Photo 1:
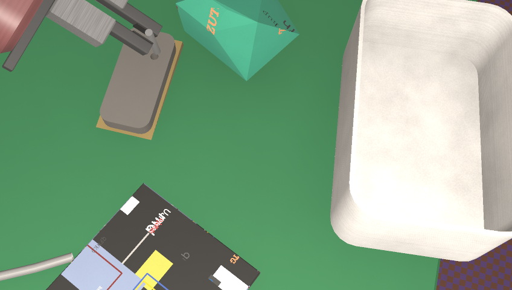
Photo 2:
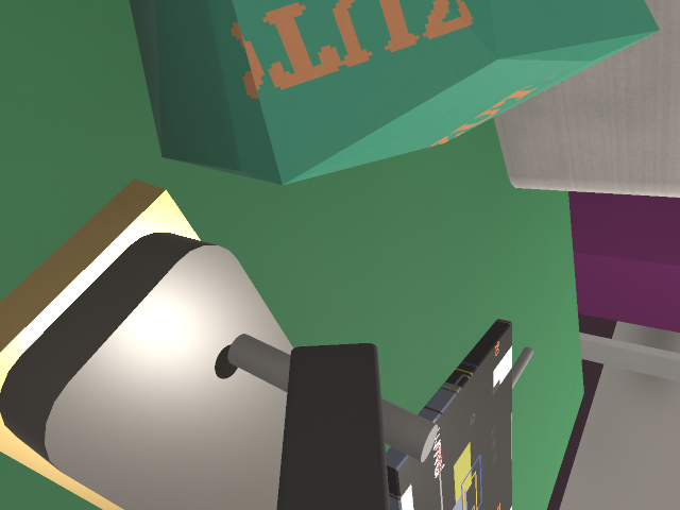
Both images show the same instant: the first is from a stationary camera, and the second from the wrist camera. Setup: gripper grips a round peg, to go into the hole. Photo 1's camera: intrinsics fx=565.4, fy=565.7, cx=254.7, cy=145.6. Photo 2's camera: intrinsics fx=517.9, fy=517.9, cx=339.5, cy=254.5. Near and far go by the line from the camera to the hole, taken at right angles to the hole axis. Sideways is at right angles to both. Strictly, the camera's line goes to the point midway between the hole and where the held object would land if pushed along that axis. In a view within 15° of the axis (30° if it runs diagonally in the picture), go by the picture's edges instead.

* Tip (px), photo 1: (157, 51)
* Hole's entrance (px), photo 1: (154, 56)
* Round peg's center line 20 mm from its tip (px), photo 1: (151, 39)
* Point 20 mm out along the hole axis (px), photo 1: (150, 41)
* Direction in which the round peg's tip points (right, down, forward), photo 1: [0.00, 0.23, 0.97]
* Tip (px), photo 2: (239, 349)
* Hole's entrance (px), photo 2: (228, 361)
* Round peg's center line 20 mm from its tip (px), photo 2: (352, 405)
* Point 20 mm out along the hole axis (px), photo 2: (332, 406)
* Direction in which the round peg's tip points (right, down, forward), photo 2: [-0.84, -0.29, 0.46]
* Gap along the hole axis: 2.8 mm
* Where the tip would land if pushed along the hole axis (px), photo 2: (226, 343)
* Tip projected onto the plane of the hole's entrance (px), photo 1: (157, 53)
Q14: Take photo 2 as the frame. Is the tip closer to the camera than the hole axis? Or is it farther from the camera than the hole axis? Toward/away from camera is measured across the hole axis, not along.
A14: Closer
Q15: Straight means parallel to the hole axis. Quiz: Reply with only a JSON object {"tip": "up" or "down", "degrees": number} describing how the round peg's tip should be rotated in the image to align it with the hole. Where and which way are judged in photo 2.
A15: {"tip": "down", "degrees": 3}
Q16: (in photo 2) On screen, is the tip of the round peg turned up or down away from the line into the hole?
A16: up
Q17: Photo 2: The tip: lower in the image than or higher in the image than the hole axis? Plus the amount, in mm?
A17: 2.3 mm higher
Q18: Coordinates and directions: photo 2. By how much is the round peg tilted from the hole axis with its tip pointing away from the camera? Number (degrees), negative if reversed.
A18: -6
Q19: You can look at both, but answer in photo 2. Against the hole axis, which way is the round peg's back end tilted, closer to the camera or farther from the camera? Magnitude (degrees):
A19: 6 degrees farther
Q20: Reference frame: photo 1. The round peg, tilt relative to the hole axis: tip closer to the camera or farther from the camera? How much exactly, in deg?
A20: 6 degrees farther
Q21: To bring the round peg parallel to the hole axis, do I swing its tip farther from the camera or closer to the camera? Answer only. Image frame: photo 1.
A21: Closer
